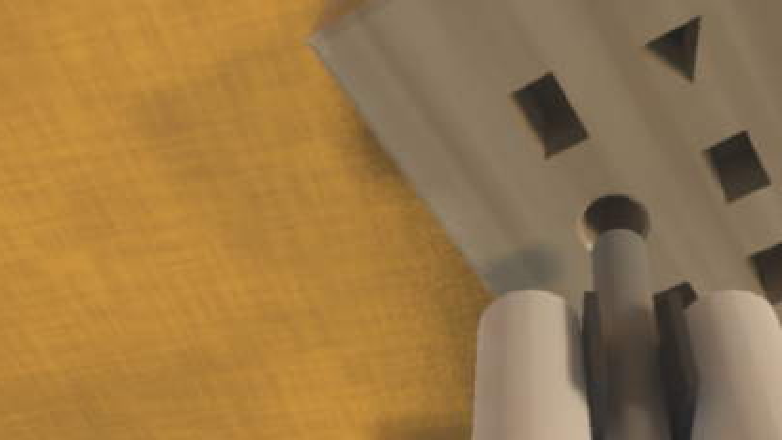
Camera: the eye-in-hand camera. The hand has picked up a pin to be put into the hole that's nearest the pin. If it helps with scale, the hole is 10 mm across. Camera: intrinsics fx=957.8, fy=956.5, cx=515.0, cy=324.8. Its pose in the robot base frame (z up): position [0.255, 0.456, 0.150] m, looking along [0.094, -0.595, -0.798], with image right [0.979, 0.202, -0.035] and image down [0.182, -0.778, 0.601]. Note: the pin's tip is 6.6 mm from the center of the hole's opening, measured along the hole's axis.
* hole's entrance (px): (613, 225)
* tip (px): (618, 252)
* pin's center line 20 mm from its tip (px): (626, 331)
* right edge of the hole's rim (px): (645, 222)
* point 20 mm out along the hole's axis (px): (620, 299)
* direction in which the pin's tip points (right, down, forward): [0.04, -0.60, 0.80]
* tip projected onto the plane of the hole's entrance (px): (616, 229)
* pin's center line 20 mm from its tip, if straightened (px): (626, 331)
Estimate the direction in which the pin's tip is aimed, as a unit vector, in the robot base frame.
[0.00, 0.00, -1.00]
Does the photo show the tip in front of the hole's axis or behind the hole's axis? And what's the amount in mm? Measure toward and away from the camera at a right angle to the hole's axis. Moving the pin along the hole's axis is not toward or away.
0.7 mm behind
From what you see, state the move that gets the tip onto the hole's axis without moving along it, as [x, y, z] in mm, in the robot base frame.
[-0.6, 0.6, 0.0]
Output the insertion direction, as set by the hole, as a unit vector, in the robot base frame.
[0.00, 0.00, -1.00]
